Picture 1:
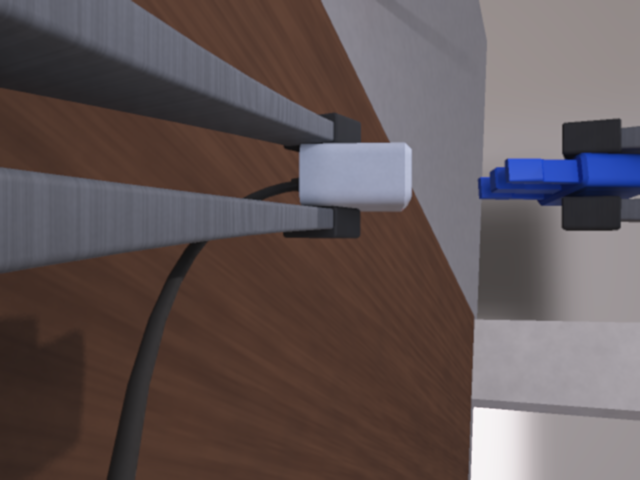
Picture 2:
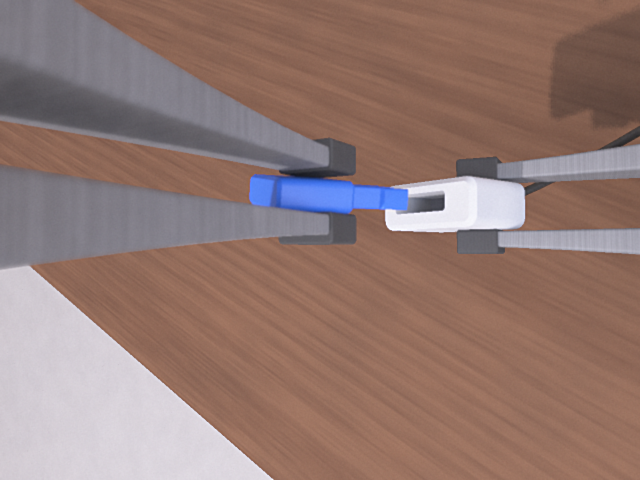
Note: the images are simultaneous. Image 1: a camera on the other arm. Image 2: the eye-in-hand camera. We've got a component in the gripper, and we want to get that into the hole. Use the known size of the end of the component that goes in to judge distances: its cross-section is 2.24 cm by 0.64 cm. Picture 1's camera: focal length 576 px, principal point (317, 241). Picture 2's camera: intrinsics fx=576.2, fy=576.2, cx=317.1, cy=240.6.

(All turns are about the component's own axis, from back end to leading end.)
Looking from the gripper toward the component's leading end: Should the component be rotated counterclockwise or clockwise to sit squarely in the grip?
counterclockwise

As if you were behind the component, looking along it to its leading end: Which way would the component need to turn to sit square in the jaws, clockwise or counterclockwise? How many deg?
counterclockwise, 10°

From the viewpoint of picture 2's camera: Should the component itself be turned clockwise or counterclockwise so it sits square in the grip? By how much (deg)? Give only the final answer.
counterclockwise, 10°

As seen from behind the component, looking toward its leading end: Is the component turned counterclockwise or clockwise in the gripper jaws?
clockwise

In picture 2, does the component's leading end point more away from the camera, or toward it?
away
